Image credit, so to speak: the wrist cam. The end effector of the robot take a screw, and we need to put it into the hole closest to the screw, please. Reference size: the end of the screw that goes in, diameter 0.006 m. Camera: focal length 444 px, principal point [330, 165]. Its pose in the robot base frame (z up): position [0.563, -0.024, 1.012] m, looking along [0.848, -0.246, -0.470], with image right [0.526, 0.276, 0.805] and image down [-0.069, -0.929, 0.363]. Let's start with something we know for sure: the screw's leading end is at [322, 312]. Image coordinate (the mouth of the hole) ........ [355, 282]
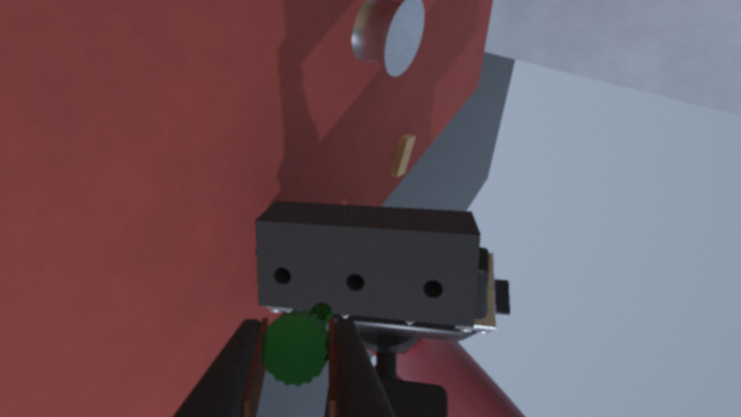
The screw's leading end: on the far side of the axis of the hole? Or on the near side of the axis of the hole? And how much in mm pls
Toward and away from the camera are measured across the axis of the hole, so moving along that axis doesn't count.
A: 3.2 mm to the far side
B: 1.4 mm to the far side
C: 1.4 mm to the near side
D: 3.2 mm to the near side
D
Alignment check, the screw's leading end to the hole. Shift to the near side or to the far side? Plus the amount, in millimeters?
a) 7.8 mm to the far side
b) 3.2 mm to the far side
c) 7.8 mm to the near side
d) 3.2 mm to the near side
b
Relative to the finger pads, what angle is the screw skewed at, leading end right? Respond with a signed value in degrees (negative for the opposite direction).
10
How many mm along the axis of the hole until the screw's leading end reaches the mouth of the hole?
30.2 mm
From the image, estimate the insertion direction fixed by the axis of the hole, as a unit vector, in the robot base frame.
[0.93, 0.00, -0.37]
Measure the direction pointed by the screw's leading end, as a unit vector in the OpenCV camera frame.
[0.16, 0.09, 0.98]
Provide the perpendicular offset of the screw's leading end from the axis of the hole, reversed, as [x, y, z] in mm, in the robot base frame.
[2.4, -3.3, 6.0]
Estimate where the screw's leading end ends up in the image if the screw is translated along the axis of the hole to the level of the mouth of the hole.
[340, 267]
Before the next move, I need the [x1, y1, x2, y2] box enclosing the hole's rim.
[346, 273, 364, 291]
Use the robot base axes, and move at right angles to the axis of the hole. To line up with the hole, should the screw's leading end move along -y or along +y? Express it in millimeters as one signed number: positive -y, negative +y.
3.3
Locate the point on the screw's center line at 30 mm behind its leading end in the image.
[297, 345]
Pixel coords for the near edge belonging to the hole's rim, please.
[358, 274]
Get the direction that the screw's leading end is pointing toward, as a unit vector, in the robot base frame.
[0.91, -0.28, -0.30]
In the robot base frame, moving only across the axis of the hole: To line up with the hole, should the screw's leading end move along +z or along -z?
+z
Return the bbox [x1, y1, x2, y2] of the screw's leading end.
[312, 302, 332, 323]
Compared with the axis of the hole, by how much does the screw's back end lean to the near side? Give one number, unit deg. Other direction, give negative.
17
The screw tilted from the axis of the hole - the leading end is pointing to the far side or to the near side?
far side
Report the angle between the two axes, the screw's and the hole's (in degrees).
17 degrees
